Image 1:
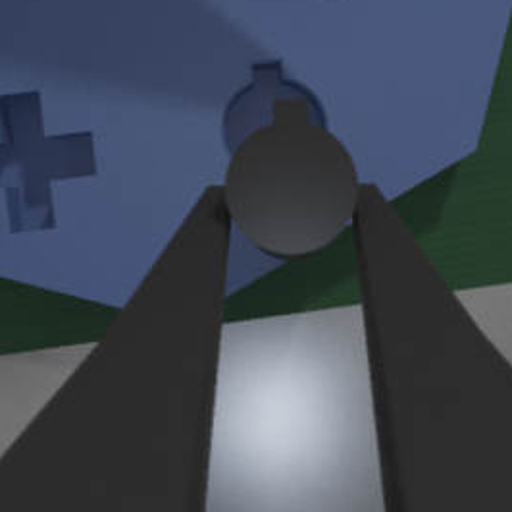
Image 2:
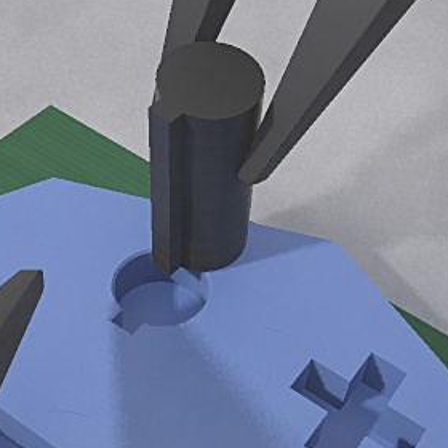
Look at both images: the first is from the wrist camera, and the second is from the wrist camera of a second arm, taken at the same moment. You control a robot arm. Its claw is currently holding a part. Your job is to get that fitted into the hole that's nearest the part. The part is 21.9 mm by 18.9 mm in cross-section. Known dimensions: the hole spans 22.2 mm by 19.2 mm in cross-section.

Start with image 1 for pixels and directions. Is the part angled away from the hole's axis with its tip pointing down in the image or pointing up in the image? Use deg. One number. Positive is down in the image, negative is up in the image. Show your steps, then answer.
Tip at (291, 209)
30 mm back along its center line: (291, 196)
If it were straight, that would be at (300, 214)
The difference has a component of 17.7 px up in the image
At about 6.42 px/mm, that's 17.7 / 6.42 = 2.8 mm
Its tail end leans asin(2.8 / 30) = 5° that way, so its tip points down in the image
Answer: 5
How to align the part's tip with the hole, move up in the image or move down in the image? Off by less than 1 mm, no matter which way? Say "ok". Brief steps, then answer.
Tip at (291, 209), hole at (274, 129)
Gap along the axis ≈ 1.4 mm
Pushed straight in, it lands at (291, 209)
Its miss has a component of 80.3 px down in the image
Scale that way ≈ 5.35 px/mm
Offset = 80.3 / 5.35 = 15.0 mm
Answer: Up
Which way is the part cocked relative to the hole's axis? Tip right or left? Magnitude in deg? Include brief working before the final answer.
Tip at (291, 209)
30 mm back along its center line: (291, 196)
If it were straight, that would be at (300, 214)
The difference has a component of 8.5 px left
At about 6.37 px/mm, that's 8.5 / 6.37 = 1.3 mm
Its tail end leans asin(1.3 / 30) = 2° that way, so its tip points right
Answer: 2 deg right
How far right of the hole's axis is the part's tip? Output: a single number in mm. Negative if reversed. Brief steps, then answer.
Tip at (291, 209), hole at (274, 129)
Gap along the axis ≈ 1.4 mm
Pushed straight in, it lands at (291, 209)
Its miss has a component of 16.8 px right
Scale that way ≈ 5.33 px/mm
Offset = 16.8 / 5.33 = 3.2 mm
Answer: 3.2
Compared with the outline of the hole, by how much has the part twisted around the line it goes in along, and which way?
Clockwise, 7°.
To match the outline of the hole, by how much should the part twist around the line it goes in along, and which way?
Anticlockwise, 7°.
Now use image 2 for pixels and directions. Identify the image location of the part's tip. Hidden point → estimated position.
(203, 234)
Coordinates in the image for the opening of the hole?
(162, 285)
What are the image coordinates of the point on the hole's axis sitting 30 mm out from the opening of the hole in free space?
(166, 182)
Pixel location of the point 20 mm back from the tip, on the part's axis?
(206, 175)
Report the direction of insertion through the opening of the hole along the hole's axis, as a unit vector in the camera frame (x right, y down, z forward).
[-0.14, 0.67, 0.73]
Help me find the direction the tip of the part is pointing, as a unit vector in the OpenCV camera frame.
[-0.11, 0.60, 0.79]
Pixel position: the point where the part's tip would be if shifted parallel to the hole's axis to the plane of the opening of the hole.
(202, 239)
